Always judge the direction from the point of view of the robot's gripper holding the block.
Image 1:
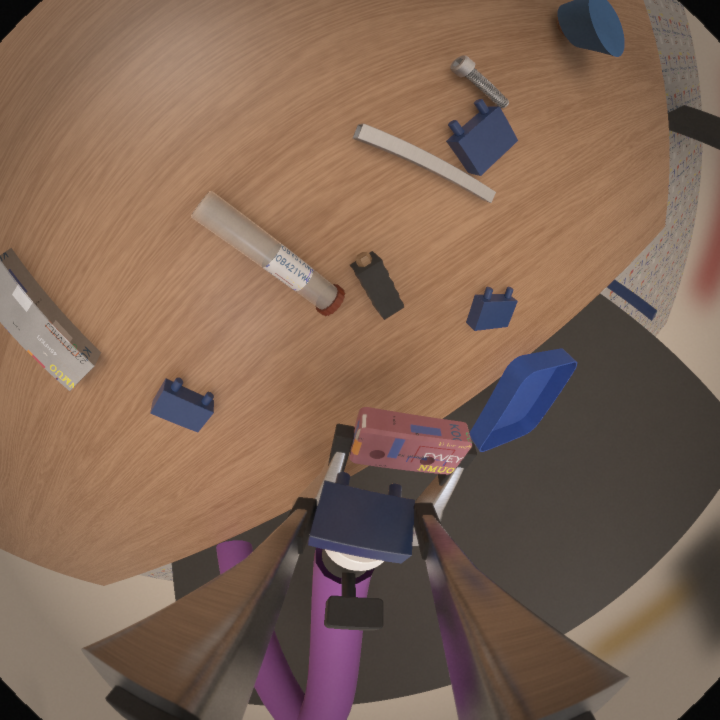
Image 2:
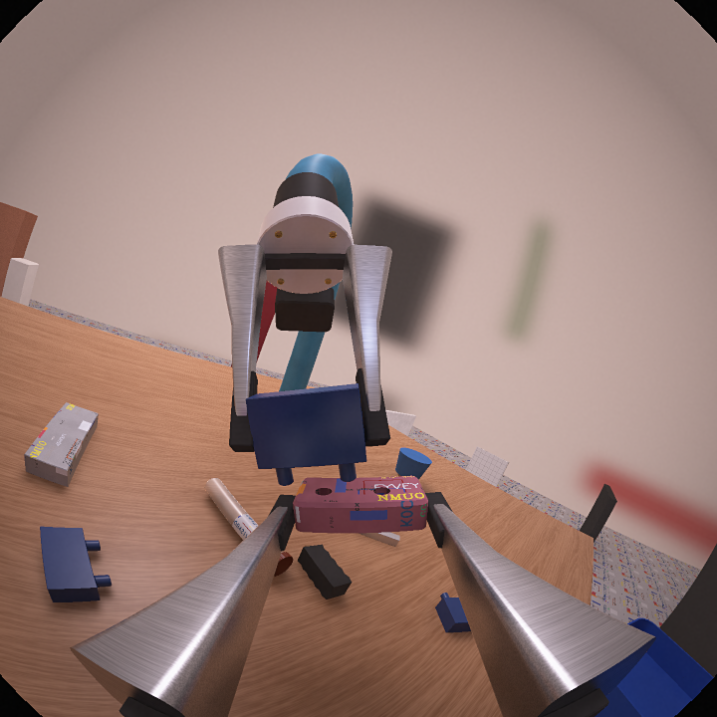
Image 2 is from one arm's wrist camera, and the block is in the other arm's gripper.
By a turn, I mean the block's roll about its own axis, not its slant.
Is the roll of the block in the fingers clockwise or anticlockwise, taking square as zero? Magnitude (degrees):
11.1° clockwise

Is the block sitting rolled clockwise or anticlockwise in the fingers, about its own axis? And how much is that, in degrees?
11.1° clockwise

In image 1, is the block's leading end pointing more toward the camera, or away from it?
Away
